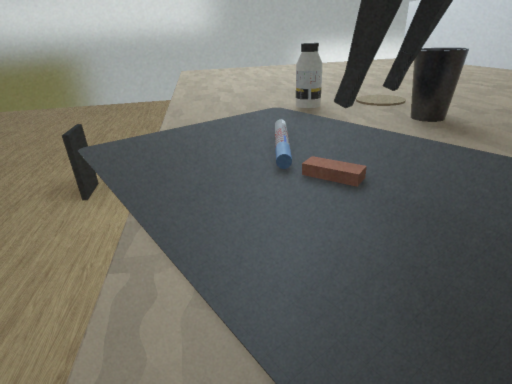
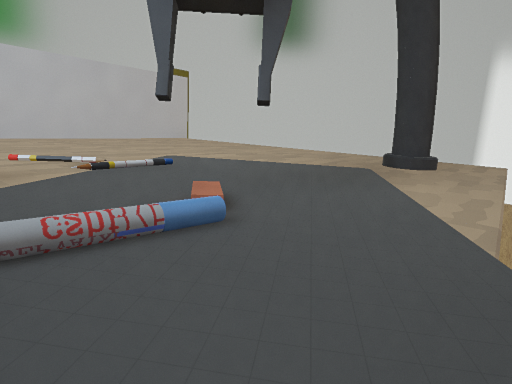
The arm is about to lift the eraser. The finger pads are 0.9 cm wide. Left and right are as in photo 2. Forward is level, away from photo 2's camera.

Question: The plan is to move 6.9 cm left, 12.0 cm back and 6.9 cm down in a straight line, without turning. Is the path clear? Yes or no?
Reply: No
